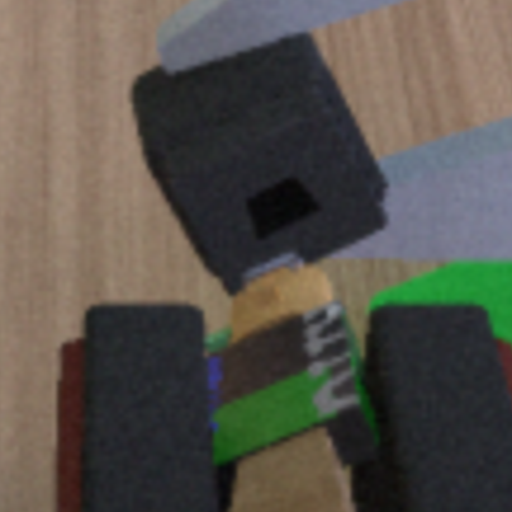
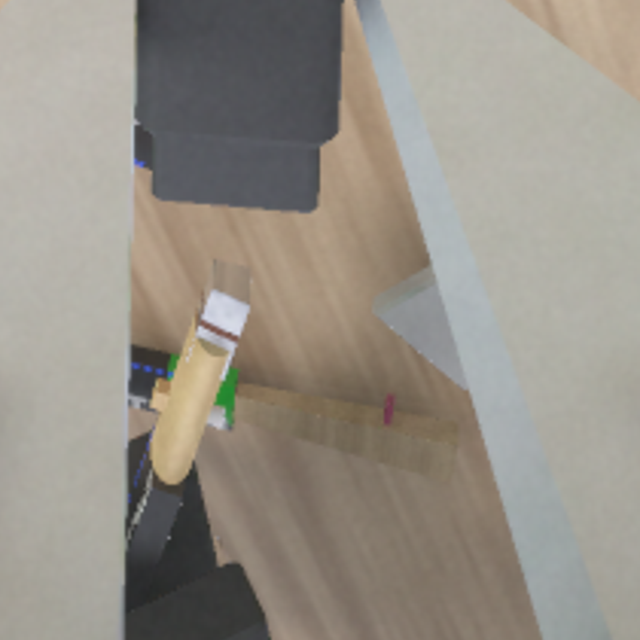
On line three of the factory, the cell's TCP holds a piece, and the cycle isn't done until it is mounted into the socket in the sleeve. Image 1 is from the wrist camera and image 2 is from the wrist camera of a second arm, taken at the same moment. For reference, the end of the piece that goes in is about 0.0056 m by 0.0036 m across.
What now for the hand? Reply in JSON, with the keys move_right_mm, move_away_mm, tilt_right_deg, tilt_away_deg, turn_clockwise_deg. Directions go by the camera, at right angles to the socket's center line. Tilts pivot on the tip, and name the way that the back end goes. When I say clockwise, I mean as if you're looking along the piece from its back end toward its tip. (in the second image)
{"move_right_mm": 0.5, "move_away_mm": -2.3, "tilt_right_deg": 17, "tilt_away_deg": -3, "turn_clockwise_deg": -2}
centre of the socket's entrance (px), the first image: (279, 206)
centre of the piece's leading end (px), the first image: (278, 281)
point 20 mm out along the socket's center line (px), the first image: (322, 316)
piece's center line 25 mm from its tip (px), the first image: (283, 370)
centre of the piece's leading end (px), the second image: (232, 279)
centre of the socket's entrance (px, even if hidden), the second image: (240, 159)
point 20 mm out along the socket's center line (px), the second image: (236, 366)
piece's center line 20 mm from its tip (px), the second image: (168, 458)
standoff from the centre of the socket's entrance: 13.1 mm
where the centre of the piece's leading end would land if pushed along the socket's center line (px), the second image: (235, 145)
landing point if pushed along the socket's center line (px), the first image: (253, 211)
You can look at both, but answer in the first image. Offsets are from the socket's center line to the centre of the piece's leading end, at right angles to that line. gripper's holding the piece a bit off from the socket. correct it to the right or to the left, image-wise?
to the right
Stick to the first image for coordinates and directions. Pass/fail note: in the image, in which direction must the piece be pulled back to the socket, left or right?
Right
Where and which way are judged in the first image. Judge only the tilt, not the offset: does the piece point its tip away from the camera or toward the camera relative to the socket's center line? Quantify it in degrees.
away, 16°
